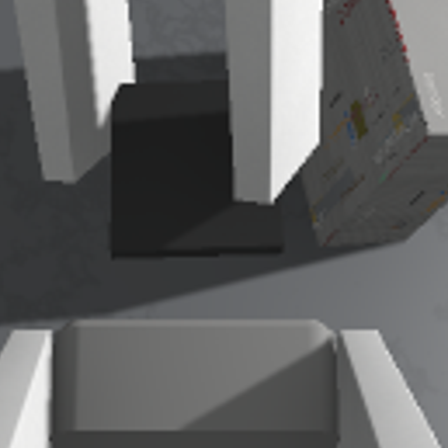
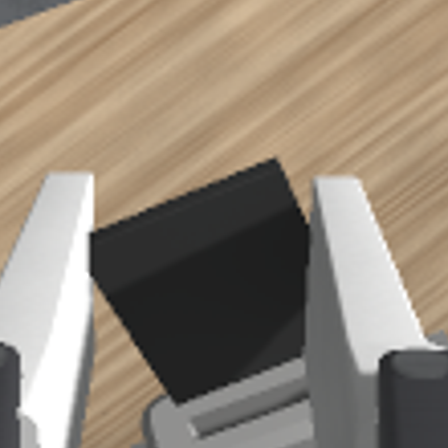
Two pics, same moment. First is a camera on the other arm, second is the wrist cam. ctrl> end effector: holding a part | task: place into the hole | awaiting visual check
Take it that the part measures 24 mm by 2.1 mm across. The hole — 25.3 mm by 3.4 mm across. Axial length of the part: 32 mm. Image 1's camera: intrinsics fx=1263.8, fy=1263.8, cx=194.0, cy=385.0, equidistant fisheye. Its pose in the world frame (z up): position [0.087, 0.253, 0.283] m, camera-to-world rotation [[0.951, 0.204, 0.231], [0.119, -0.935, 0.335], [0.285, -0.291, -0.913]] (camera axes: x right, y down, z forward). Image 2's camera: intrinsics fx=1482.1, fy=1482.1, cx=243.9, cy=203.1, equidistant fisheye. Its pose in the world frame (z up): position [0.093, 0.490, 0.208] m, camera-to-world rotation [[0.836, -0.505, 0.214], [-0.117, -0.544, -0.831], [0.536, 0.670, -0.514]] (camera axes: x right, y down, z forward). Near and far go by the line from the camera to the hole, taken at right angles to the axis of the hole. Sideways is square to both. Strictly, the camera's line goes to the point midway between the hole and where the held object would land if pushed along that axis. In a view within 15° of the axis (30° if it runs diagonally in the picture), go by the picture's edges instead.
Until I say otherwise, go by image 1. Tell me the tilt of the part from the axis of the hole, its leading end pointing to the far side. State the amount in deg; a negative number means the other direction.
-11
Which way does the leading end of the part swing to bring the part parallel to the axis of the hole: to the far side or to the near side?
far side
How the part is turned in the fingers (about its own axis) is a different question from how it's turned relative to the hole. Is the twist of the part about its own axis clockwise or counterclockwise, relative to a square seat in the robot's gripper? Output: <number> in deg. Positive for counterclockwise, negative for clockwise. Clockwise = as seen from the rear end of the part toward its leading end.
13
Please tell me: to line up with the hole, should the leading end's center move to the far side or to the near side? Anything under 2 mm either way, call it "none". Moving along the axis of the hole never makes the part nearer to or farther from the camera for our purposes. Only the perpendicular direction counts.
none
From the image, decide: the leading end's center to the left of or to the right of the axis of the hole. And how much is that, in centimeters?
0.0 cm
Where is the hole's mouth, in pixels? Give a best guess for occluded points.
(197, 330)
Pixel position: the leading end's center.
(197, 253)
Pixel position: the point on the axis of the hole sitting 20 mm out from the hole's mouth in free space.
(197, 198)
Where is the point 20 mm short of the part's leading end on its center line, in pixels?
(192, 143)
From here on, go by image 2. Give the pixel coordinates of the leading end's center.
(264, 365)
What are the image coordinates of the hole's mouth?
(281, 396)
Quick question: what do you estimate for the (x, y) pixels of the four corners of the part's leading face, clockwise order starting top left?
(173, 394), (352, 323), (357, 335), (176, 407)
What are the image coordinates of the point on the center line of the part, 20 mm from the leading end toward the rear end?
(211, 269)
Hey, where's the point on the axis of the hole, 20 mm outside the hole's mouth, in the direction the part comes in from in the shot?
(247, 332)
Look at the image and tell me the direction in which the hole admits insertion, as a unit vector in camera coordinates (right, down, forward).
[0.23, 0.49, 0.84]
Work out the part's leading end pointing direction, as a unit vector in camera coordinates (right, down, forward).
[0.31, 0.62, 0.72]
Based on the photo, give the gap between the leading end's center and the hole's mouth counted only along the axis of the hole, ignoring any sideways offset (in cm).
1.1 cm
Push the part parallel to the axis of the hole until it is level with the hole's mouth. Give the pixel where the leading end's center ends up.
(283, 400)
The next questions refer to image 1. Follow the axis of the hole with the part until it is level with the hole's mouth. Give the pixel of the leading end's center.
(197, 329)
